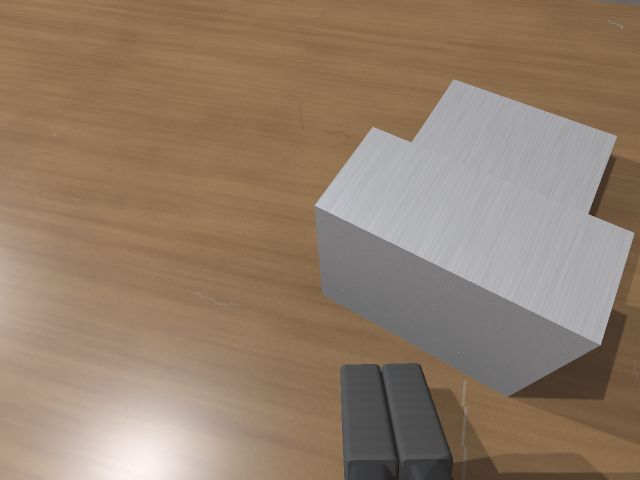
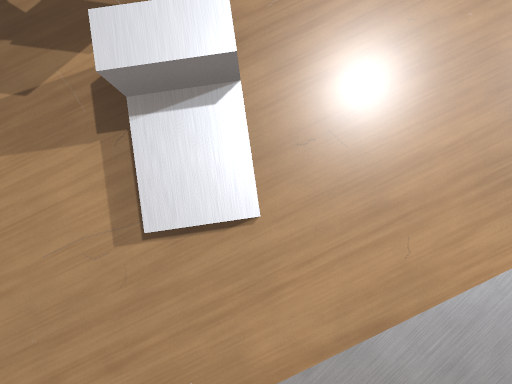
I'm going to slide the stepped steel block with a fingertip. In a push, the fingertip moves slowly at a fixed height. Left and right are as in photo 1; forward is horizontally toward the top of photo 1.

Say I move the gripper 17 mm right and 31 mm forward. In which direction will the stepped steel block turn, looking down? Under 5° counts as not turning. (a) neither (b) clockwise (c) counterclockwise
a

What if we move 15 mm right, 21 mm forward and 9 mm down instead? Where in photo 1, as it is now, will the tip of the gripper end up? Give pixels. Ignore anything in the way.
[428, 317]
